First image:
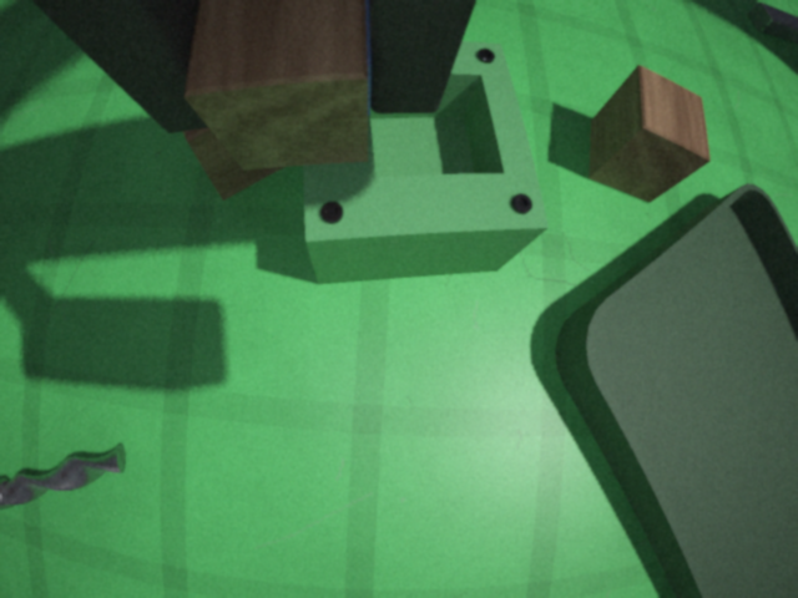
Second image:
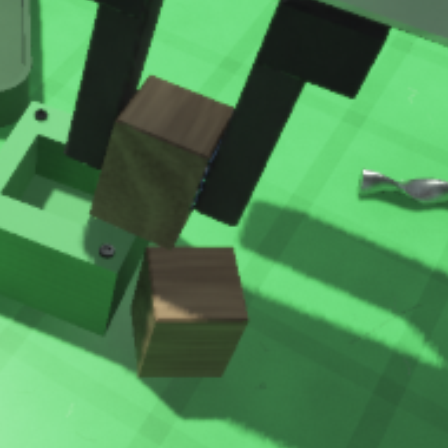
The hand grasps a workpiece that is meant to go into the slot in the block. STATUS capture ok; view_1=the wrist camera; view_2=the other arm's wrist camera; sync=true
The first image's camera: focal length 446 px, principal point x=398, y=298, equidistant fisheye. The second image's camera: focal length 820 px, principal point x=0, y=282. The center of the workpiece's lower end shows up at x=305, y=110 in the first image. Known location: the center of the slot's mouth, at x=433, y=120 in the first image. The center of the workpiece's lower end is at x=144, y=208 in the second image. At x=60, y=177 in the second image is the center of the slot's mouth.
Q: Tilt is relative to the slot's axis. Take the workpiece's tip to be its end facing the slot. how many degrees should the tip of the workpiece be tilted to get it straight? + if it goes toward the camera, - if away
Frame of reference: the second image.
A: -8.1°
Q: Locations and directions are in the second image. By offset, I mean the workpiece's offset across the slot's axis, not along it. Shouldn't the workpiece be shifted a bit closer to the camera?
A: No
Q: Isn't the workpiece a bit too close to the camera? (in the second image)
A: Yes
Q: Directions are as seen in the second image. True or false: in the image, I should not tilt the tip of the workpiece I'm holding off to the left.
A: True
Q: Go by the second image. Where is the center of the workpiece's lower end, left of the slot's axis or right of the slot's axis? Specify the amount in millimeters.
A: 26.7 mm right
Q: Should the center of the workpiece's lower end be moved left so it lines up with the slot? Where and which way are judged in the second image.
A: Yes
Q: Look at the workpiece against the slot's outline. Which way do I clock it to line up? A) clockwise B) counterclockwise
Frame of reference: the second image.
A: B
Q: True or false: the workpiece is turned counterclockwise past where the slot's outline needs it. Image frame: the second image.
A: False
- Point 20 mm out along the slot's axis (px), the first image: x=451, y=62
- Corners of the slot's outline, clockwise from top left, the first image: x=366, y=74, x=481, y=74, x=504, y=173, x=376, y=177
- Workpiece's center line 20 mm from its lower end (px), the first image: x=291, y=62
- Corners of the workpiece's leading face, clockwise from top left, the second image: x=122, y=169, x=196, y=200, x=169, y=250, x=91, y=215
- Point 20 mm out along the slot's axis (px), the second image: x=64, y=131
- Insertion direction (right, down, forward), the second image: [0.00, 0.56, 0.83]
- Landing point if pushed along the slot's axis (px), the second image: x=143, y=213
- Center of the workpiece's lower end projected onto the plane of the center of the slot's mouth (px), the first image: x=306, y=117
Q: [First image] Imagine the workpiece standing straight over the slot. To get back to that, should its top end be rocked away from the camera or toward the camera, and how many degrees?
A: Away from the camera, 9.5 degrees.
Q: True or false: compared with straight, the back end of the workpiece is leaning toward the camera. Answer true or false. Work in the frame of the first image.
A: true
